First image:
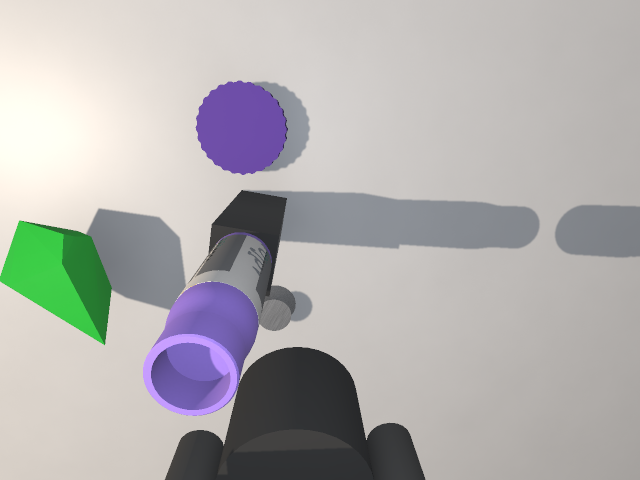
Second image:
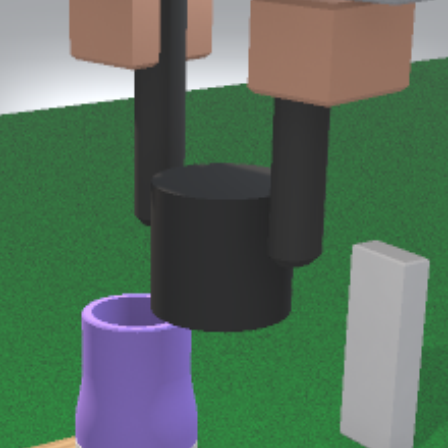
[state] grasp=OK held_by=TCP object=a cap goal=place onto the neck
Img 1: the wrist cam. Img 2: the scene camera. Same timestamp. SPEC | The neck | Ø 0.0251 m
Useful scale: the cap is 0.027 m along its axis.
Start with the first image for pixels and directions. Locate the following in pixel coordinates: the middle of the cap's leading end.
(297, 399)
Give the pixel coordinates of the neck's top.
(190, 377)
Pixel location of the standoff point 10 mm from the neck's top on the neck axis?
(180, 402)
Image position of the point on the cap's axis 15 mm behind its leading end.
(296, 444)
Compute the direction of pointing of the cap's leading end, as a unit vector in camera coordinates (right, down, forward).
[-0.04, -0.30, 0.95]
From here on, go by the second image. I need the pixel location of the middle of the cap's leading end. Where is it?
(220, 308)
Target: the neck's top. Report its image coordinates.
(136, 311)
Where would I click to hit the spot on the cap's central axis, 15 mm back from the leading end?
(222, 239)
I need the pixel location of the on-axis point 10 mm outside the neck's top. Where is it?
(136, 269)
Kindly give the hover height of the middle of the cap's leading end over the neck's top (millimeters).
8.3 mm
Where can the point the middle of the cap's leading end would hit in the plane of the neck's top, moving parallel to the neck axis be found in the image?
(219, 345)
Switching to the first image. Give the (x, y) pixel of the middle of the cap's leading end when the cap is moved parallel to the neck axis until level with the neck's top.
(297, 379)
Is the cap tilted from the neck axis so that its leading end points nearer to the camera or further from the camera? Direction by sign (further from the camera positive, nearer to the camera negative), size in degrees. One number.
0
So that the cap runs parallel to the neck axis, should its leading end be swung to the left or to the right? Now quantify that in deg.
0°
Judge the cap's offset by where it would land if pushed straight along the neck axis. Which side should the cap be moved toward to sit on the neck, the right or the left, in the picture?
left
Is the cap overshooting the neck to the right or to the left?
right
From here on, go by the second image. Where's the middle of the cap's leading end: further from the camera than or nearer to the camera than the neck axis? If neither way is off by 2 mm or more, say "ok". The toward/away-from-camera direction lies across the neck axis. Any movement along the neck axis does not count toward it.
Nearer
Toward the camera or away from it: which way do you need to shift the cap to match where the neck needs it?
Away
